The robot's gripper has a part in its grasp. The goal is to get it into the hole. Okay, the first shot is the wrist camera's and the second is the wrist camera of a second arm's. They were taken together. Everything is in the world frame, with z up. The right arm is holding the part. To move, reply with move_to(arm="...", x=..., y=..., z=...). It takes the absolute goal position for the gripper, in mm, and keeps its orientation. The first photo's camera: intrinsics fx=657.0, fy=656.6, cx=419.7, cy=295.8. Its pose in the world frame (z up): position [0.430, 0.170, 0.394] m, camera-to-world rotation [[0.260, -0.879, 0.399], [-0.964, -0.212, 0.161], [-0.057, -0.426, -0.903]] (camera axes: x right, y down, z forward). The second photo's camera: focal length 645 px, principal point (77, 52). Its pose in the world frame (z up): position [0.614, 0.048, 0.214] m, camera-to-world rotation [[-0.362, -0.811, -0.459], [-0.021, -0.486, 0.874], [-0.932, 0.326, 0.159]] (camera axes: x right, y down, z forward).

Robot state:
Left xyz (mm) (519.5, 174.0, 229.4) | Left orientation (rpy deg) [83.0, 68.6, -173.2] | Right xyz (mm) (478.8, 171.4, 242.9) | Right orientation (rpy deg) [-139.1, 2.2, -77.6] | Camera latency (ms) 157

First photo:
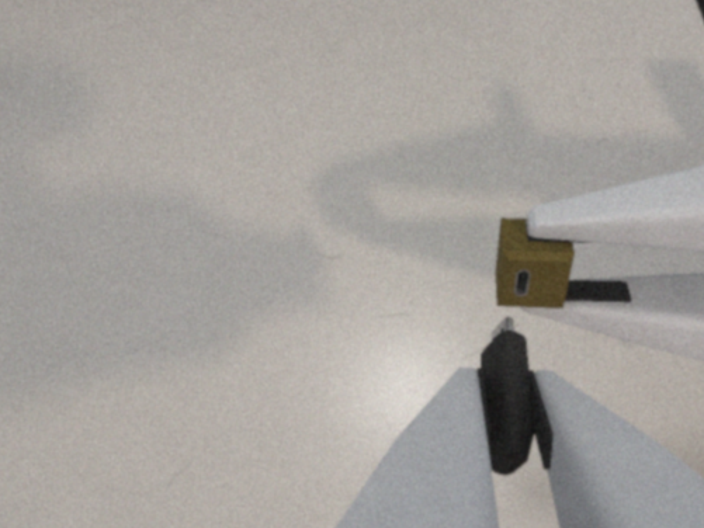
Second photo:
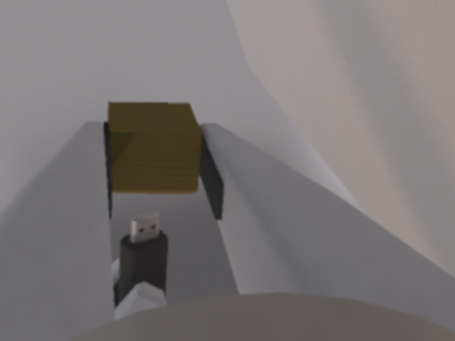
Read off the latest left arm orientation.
[83.0, 68.6, -173.2]
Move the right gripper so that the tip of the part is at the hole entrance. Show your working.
Now at (478.8, 171.4, 242.9)
Move by (15.9, -2.4, -5.2)
x: 478.8 + 15.9 = 494.7
y: 171.4 - 2.4 = 169.0
z: 242.9 - 5.2 = 237.7
Answer: move_to(arm="right", x=494.7, y=169.0, z=237.7)
